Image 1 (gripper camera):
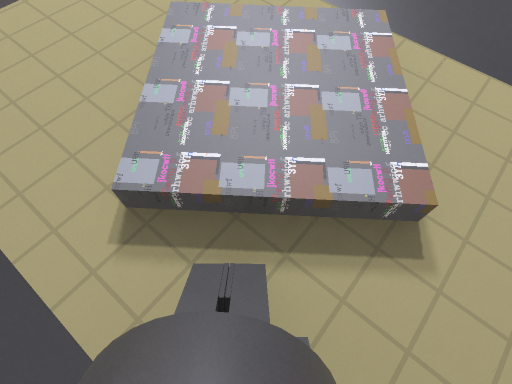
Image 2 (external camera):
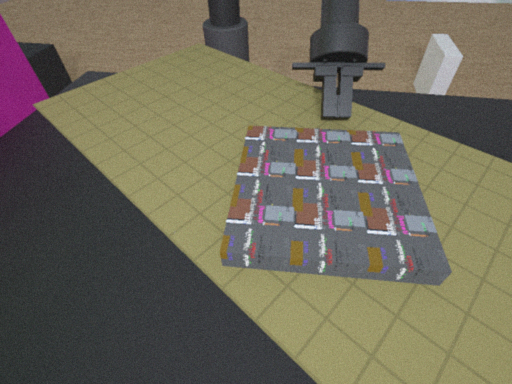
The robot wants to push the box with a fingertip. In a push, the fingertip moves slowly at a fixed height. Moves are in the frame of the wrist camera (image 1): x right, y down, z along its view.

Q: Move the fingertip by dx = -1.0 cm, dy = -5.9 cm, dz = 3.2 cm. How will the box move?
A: It slides, and turns clockwise by about 5° (seen from above).

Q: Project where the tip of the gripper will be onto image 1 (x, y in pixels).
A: (216, 161)

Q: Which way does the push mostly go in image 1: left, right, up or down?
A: up

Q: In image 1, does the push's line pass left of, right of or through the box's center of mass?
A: Left of it

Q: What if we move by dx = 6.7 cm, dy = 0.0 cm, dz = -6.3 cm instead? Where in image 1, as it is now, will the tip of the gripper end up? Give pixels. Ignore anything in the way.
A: (470, 352)
